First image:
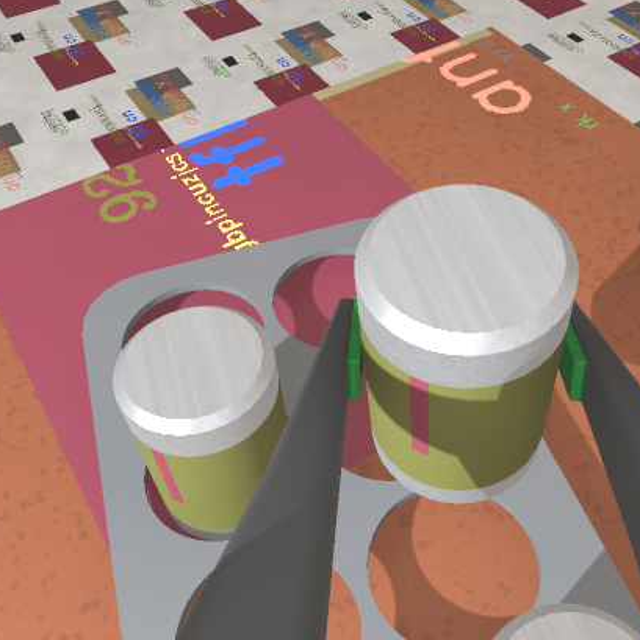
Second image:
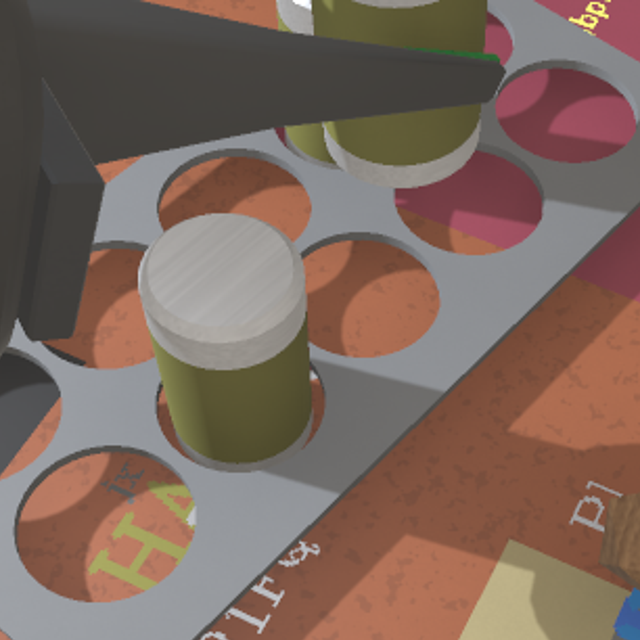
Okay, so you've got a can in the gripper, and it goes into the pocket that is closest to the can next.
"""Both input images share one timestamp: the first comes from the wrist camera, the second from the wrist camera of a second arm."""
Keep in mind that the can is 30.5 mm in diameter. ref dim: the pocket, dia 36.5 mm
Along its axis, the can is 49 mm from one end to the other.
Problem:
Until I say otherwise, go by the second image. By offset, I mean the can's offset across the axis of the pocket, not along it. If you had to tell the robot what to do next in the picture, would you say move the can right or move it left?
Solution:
I'd say move it left.

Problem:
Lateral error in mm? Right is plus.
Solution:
7.5 mm

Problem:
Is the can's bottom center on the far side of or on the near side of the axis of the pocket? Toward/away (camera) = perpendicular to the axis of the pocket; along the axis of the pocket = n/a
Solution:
far side

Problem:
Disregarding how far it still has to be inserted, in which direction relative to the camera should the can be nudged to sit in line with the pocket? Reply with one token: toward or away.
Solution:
toward

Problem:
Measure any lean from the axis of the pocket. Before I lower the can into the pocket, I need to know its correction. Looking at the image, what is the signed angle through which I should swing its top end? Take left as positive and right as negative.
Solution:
-3°

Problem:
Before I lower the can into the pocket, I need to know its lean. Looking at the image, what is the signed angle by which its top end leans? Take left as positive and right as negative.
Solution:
3°
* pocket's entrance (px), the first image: (453, 563)
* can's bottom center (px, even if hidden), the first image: (456, 428)
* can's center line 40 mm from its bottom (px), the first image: (464, 294)
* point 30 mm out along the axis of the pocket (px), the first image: (463, 497)
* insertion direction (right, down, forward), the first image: [-0.02, 0.68, 0.73]
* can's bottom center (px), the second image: (402, 138)
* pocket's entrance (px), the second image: (361, 292)
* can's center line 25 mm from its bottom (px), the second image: (399, 24)
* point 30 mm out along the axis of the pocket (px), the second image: (362, 192)
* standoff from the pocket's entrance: 38.6 mm
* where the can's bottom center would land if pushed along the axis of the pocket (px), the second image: (394, 274)
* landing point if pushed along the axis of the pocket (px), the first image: (446, 520)
